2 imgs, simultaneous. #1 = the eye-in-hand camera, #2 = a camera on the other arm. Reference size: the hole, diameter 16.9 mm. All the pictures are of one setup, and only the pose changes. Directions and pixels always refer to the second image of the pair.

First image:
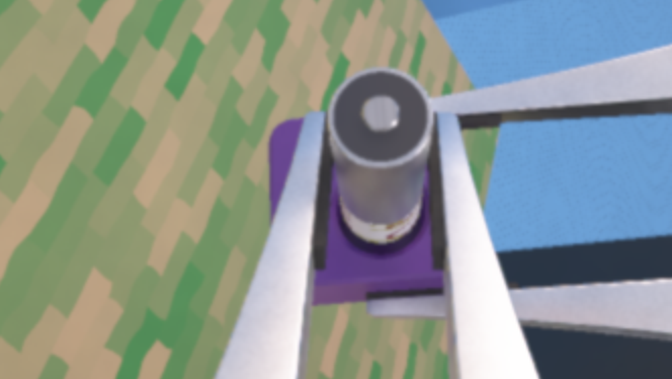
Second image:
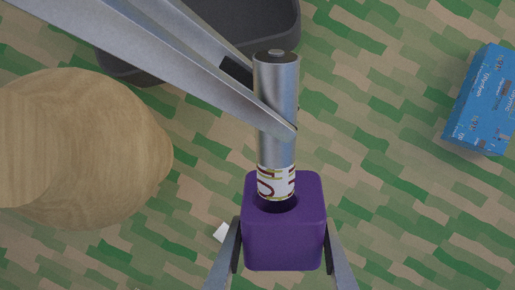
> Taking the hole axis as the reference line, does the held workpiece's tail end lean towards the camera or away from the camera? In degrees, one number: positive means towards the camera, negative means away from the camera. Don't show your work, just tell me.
0
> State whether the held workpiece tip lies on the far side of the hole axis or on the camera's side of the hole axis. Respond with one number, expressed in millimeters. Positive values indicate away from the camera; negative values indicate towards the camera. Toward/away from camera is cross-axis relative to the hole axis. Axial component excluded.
0
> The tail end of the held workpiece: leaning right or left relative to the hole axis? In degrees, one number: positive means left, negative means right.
0
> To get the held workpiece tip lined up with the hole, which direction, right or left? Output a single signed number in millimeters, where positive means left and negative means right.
0
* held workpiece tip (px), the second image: (275, 190)
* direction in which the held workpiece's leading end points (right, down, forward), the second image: [-0.04, 0.78, 0.62]
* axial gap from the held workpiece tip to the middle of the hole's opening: 4 mm

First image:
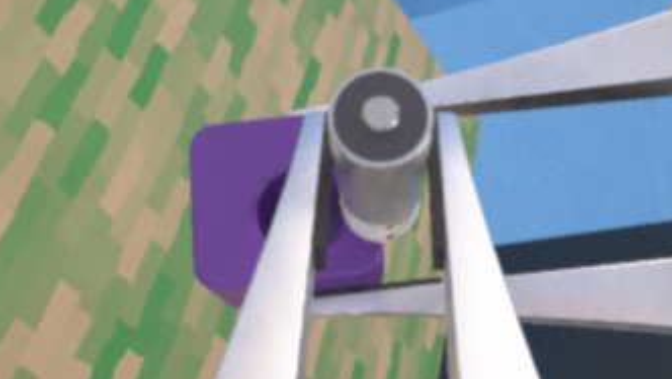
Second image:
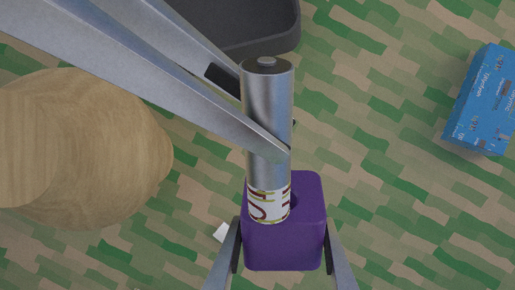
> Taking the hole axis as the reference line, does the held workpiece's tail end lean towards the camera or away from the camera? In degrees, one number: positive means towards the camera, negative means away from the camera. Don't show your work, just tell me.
1
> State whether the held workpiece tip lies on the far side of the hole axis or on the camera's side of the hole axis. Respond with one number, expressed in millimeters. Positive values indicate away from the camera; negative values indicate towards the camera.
-15
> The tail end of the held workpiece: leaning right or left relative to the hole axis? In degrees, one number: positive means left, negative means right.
0
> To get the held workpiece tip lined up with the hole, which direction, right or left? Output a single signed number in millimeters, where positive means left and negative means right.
-2
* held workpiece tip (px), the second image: (269, 211)
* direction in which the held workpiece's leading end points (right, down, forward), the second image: [-0.04, 0.77, 0.64]
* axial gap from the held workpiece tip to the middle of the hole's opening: 6 mm
